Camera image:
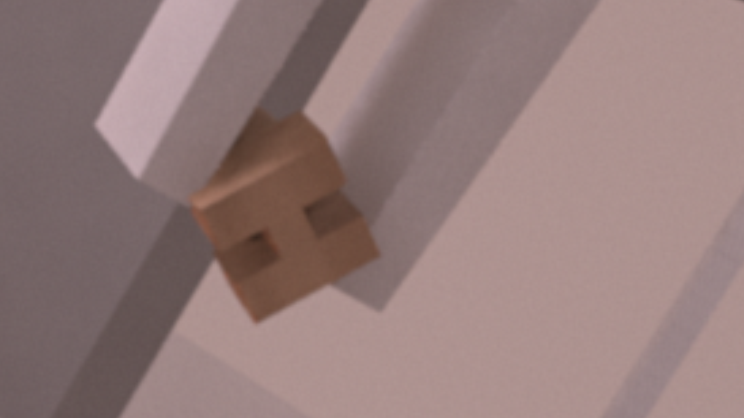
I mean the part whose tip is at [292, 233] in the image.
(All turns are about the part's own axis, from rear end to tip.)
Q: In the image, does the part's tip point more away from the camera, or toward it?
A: toward
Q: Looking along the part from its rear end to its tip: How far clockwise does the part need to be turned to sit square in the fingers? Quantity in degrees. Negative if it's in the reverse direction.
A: 32
